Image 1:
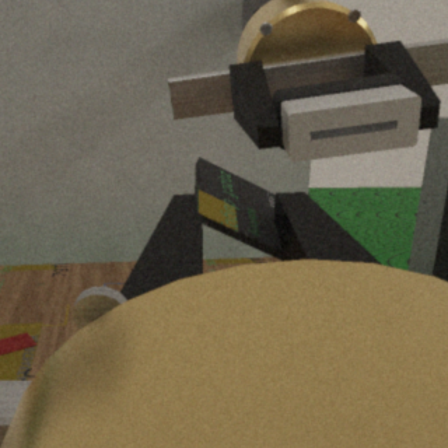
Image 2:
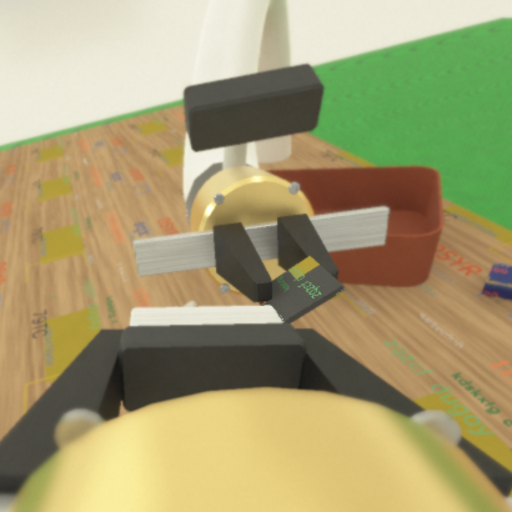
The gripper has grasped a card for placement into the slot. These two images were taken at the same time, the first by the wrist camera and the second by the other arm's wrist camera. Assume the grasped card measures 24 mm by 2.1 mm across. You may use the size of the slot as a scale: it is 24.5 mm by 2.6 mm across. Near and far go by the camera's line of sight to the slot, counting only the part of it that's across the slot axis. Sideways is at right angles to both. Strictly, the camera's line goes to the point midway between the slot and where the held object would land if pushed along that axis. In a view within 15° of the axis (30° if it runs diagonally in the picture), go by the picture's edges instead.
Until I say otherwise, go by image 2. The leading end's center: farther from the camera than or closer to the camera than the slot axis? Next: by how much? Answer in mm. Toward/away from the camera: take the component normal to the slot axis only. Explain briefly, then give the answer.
Image 2: leading end at [308, 309], slot at [201, 332]
Image 1: leading end at [238, 180], slot at [353, 130]
Let g be the gap along the axis, d the offset away from image 2's camera, and s the offset to the right in image 2
s ≈ 29.2 mm
In image 2 it looks -0.2 mm out along the axis: 0.43 g - 0.86 d + 0.27 s = -0.2
In image 1 it looks -9.8 mm out along the axis: 0.42 g + 0.34 d - 0.84 s = -9.8
Solving: g = 19.5 mm, d = 19.2 mm
So: farther, 19.2 mm

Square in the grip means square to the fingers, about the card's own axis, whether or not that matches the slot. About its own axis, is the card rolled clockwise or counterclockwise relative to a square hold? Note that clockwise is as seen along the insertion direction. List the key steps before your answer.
Across its leading end, its midline runs from [274, 330] to [344, 287]
Square in the fingers, that would run from [269, 314] to [347, 304]
So it's rolled about 29° clockwise
So: clockwise

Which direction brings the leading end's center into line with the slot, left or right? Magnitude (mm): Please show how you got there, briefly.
Leading end at [308, 309], slot at [201, 332]
Gap along the axis ≈ 20.0 mm
Pushed straight in, it lands at [331, 337]
Its miss has a component of 112.5 px right
Scale that way ≈ 3.85 px/mm
Offset = 112.5 / 3.85 = 29.2 mm
So: left, 29.2 mm

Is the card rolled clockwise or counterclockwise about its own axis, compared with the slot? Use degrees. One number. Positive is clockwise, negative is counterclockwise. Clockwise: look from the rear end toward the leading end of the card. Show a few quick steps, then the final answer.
Across its leading end, its midline runs from [274, 330] to [344, 287]
Matched to the slot, that would run from [269, 310] to [347, 308]
So it's rolled about 35° clockwise
So: +35

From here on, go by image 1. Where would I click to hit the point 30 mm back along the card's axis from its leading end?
[248, 236]

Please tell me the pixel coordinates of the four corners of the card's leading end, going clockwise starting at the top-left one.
[199, 156], [279, 196], [275, 202], [195, 163]

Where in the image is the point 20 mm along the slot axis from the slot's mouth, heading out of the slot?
[375, 154]

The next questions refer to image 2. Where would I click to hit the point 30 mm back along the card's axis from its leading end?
[283, 278]

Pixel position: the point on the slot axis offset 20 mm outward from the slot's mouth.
[195, 305]

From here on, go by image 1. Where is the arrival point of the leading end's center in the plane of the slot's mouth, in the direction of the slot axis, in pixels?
[233, 153]
